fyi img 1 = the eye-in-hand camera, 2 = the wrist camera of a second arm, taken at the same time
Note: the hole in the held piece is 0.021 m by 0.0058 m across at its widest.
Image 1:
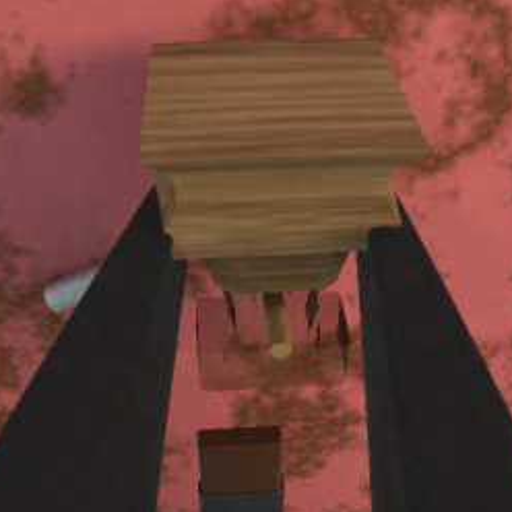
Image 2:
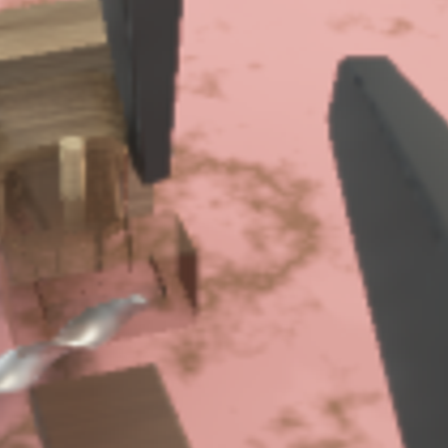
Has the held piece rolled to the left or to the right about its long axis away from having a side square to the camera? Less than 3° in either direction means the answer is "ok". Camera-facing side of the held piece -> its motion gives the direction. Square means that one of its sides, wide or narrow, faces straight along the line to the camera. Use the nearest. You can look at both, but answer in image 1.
right

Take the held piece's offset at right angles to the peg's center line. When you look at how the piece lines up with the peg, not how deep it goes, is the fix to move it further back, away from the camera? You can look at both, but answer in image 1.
No

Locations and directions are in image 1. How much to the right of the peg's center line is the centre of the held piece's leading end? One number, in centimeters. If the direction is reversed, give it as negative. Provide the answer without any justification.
0.76

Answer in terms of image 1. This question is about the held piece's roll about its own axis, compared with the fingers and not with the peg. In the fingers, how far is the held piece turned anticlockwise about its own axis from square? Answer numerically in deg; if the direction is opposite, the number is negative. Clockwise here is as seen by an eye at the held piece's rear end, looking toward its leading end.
6
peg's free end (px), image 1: (239,436)
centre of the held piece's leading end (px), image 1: (270,360)
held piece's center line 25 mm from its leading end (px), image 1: (272,277)
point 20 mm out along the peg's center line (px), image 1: (237,381)
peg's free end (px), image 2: (93,386)
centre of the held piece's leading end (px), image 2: (107,306)
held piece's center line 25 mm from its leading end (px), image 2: (72,218)
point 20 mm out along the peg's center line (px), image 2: (63,303)
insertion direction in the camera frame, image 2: [0.18, 0.53, -0.83]
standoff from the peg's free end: 2.19 cm
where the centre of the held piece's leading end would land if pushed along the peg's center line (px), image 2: (143,396)
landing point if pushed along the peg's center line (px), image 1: (270,421)
